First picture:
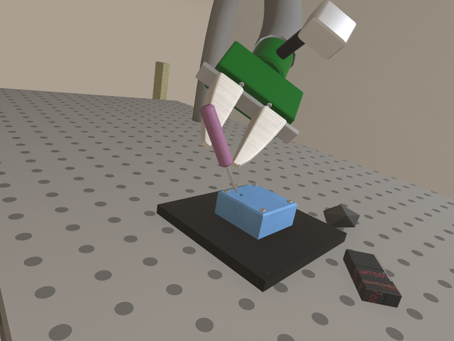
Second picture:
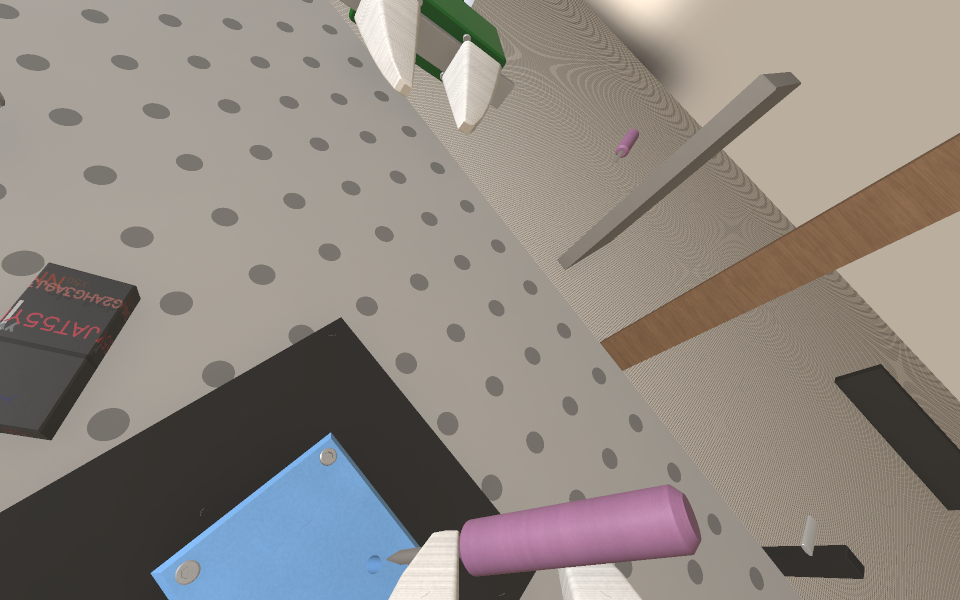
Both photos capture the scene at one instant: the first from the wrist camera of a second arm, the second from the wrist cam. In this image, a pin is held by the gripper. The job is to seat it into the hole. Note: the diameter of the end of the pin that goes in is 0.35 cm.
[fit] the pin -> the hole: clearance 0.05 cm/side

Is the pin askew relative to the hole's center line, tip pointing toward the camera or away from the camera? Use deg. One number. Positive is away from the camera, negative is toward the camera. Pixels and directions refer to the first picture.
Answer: 8

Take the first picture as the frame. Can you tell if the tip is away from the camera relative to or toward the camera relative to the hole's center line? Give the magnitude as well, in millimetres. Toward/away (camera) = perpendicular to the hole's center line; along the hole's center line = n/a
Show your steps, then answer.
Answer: The first picture: tip at (237, 193), hole at (240, 194)
The second picture: tip at (387, 559), hole at (374, 564)
Let g be the gap along the axis, d the offset away from the first picture's camera, and s the offset to the right in the first picture
s ≈ -3.2 mm
In the first picture it looks 0.7 mm out along the axis: 0.93 g + 0.37 d = 0.7
In the second picture it looks -1.5 mm across the axis (down is positive): 1.0 d - 0.04 s = -1.5
Solving: g = 1.4 mm, d = -1.6 mm
So: 1.6 mm toward

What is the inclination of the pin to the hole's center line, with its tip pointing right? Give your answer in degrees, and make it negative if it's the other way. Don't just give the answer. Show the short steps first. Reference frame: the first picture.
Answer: Tip at (237, 193)
50 mm back along its center line: (219, 142)
If it were straight, that would be at (247, 139)
The difference has a component of 26.8 px left
At about 1.19 px/mm, that's 26.8 / 1.19 = 22.5 mm
Its tail end leans asin(22.5 / 50) = 27° that way, so its tip points right
So: 27
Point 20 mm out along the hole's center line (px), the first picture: (244, 173)
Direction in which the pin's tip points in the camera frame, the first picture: [0.31, 0.87, 0.37]
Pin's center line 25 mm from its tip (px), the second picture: (456, 549)
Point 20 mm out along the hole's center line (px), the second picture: (396, 565)
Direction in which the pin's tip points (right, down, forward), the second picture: [-0.80, 0.39, 0.45]
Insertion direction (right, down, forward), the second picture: [-0.44, 0.48, 0.76]
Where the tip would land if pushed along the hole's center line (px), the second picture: (385, 559)
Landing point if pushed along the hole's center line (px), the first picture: (236, 194)

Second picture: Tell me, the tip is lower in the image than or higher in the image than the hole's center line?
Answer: Higher

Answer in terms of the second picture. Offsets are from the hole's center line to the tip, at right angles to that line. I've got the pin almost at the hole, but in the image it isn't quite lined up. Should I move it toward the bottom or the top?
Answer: bottom
